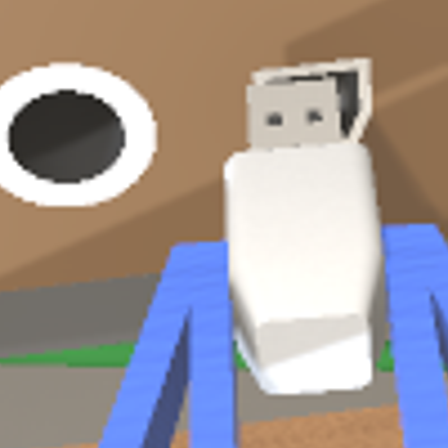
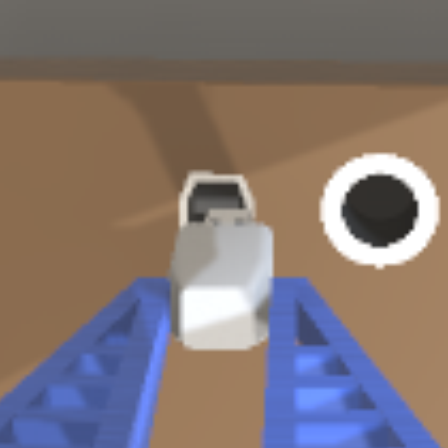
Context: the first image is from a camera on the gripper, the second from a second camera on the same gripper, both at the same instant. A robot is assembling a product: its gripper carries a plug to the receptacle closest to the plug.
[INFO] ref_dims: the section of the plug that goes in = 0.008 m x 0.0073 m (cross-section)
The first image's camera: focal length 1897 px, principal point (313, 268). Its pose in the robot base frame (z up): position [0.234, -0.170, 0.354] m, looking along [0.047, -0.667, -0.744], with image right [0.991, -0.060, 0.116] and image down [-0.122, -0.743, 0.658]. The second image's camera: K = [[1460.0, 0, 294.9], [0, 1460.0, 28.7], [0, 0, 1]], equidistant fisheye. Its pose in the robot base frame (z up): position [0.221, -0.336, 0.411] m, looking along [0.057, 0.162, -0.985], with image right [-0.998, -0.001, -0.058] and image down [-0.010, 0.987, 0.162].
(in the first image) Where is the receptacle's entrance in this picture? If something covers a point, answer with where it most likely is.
(314, 108)
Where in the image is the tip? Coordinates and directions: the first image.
(293, 113)
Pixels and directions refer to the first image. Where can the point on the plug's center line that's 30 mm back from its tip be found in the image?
(312, 335)
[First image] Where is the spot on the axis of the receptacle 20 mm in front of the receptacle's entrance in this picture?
(341, 247)
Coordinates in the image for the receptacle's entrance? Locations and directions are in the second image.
(216, 207)
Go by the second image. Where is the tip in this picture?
(229, 232)
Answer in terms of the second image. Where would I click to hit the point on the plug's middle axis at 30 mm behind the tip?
(218, 311)
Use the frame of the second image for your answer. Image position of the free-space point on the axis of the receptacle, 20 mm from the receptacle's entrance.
(199, 251)
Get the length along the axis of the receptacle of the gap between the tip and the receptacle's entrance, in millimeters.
3.7 mm
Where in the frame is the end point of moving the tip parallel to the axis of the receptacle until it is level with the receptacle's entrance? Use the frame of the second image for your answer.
(232, 225)
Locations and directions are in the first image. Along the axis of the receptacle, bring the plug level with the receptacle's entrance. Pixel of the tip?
(289, 89)
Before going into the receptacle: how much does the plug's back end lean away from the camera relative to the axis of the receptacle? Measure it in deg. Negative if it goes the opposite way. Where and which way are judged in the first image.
-2
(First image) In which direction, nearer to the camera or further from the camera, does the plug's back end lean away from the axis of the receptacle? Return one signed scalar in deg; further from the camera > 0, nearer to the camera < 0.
-2
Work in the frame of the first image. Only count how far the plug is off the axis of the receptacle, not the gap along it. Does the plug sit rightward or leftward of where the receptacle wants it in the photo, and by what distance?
Leftward, 2.0 mm
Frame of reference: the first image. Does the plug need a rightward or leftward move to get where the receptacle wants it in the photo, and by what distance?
Rightward, 2.0 mm
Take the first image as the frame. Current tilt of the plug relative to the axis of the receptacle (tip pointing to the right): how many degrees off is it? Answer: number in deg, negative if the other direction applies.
3
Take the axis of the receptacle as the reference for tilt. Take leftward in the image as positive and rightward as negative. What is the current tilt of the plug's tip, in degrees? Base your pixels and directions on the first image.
-3°
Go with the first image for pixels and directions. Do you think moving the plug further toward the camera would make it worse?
Yes
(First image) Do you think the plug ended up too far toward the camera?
Yes
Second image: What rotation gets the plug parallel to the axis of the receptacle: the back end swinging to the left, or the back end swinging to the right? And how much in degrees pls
left, 4°
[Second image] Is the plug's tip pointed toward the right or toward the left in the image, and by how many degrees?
Toward the left, 4°
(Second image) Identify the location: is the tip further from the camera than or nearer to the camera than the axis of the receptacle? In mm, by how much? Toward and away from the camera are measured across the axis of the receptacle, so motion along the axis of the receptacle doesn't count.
further, 1.6 mm
